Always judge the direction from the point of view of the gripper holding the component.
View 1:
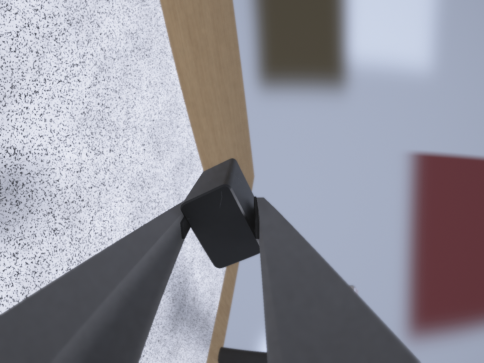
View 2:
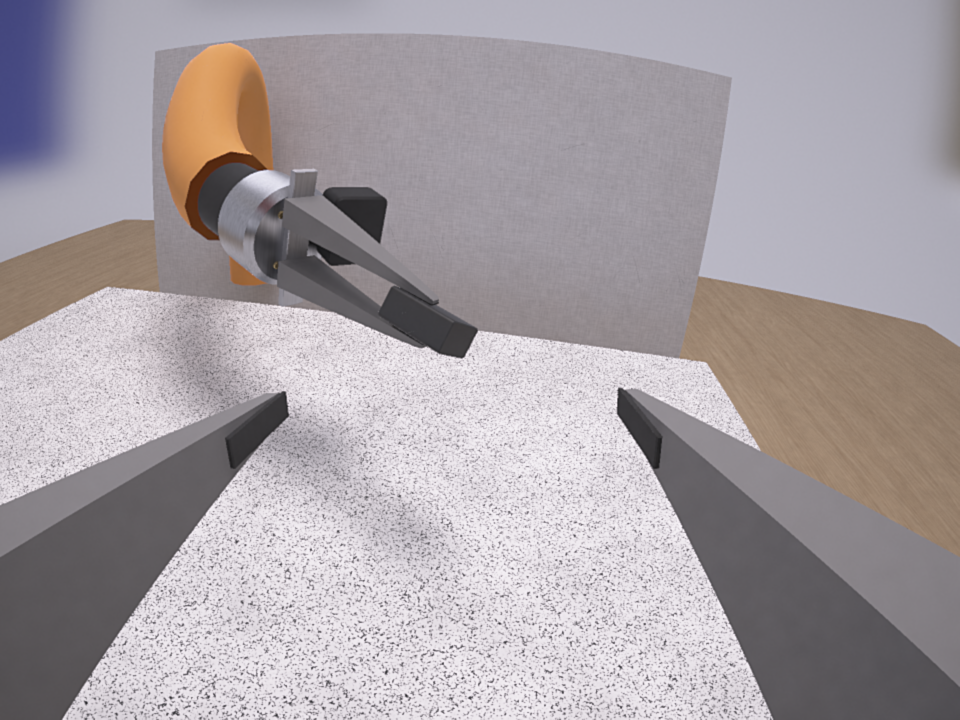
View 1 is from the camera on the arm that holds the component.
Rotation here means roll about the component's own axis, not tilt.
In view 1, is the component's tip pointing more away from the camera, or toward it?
Away
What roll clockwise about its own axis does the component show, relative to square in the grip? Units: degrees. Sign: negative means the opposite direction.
-25
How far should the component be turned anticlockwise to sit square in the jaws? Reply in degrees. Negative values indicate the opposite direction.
-25
